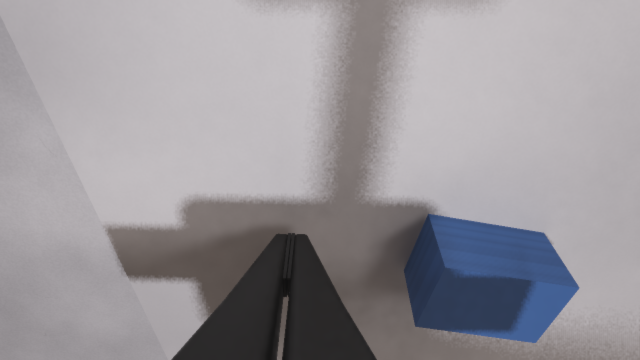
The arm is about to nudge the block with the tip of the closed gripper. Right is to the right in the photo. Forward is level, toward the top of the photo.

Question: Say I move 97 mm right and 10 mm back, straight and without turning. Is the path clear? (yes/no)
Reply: no
